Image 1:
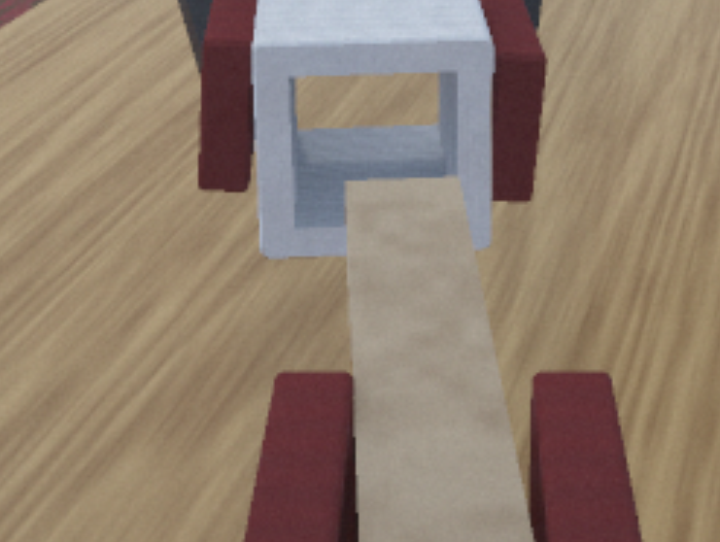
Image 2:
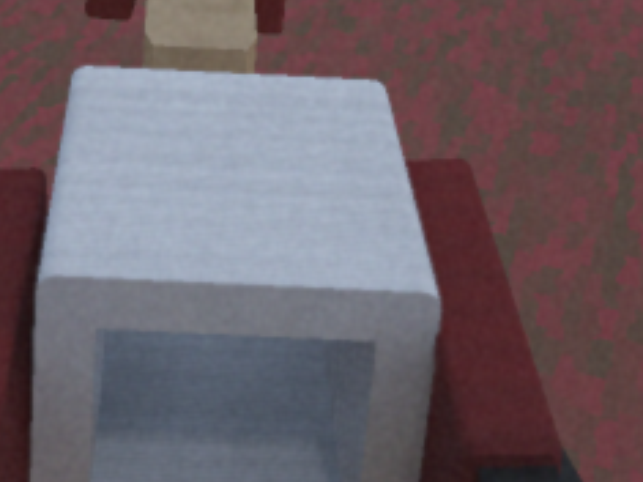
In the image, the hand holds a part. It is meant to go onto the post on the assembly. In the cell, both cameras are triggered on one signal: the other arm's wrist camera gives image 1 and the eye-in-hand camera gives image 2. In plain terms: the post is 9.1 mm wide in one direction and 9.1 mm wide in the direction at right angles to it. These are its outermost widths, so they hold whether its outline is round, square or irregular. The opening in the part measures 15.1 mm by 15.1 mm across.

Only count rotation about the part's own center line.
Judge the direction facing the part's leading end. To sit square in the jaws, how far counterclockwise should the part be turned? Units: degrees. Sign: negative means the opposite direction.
-5
